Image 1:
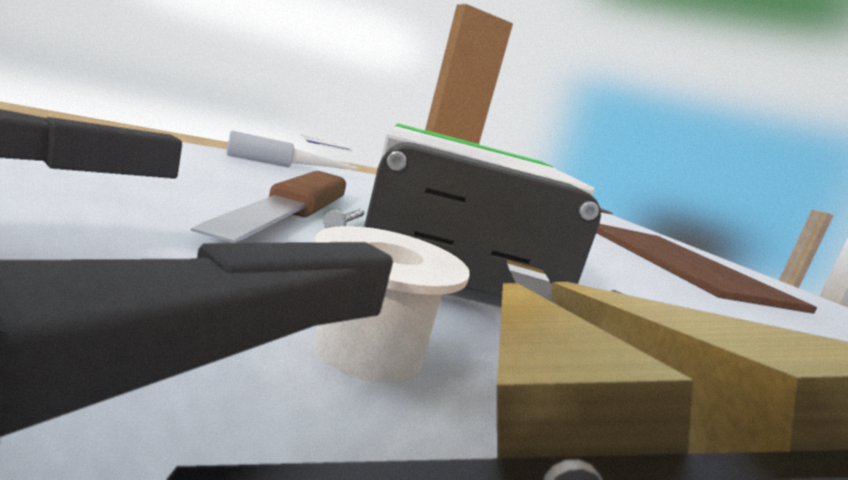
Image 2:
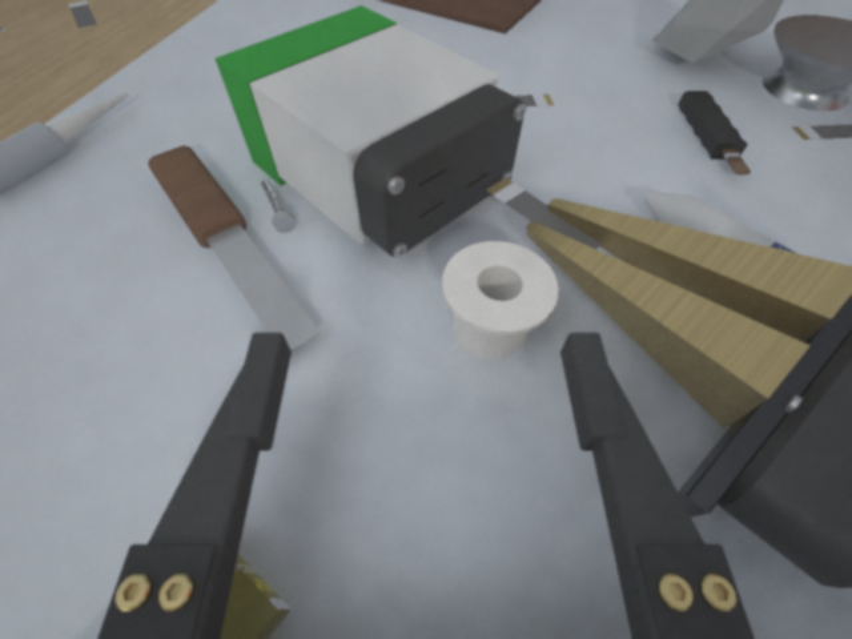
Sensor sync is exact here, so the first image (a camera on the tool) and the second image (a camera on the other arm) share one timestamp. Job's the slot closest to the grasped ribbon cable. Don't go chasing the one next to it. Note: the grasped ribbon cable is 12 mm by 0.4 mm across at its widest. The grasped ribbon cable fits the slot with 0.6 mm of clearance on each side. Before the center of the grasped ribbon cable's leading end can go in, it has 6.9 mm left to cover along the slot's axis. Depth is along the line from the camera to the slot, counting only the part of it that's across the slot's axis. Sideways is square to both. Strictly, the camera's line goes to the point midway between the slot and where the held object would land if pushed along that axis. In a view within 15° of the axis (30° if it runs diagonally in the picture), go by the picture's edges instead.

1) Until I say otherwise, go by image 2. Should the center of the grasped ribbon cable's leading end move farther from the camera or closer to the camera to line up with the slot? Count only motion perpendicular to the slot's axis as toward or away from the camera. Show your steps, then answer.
Image 2: tip at (496, 184), slot at (478, 180)
Image 1: tip at (524, 265), slot at (511, 258)
Let g be the gap along the axis, d the offset away from image 2's camera, and s the offset downward in image 2
s ≈ -2.4 mm
In image 2 it looks 7.0 mm out along the axis: 0.87 g + 0.49 d = 7.0
In image 1 it looks 4.2 mm out along the axis: 0.34 g + 0.94 d + 0.02 s = 4.2
Solving: g = 6.9 mm, d = 2.0 mm
Answer: Closer

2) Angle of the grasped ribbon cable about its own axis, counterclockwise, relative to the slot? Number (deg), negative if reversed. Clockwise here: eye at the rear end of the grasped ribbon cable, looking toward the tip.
-2

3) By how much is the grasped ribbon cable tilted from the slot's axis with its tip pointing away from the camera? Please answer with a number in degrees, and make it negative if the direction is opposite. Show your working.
If it were straight, the grasped ribbon cable would be seen about 63° from end-on
It's seen about 62° from end-on
Its rear end leans 63 - 62 = 1° closer to the camera, so its tip points farther from the camera
Answer: 1

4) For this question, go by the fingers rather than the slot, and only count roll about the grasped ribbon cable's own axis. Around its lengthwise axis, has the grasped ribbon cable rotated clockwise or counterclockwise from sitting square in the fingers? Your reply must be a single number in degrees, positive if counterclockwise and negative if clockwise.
-18

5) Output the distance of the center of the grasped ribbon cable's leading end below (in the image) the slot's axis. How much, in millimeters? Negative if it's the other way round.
-2.4

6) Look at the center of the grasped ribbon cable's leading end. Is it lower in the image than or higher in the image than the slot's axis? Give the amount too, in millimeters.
2.4 mm higher
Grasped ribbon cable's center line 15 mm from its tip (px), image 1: (532, 282)
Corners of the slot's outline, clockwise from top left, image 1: (492, 251), (530, 260), (529, 265), (491, 255)
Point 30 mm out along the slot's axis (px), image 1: (529, 290)
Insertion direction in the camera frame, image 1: [0.00, -0.26, 0.97]
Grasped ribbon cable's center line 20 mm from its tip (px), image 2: (534, 209)
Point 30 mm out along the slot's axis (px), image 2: (536, 217)
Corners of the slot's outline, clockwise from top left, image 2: (467, 185), (489, 171), (488, 174), (467, 188)
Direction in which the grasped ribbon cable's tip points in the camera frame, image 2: [-0.67, -0.62, 0.41]
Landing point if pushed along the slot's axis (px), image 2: (483, 176)
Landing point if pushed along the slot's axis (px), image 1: (520, 259)

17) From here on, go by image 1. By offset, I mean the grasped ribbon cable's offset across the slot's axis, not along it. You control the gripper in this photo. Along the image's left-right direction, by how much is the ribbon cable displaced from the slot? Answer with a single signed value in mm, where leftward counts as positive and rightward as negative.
-2.4 mm

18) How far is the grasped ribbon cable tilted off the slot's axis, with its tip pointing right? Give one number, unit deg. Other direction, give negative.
2

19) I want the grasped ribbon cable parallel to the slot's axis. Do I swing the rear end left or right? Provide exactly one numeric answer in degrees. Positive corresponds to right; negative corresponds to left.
2

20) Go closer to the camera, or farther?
Closer.

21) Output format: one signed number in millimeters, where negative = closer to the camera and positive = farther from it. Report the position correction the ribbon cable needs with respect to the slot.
-2.0
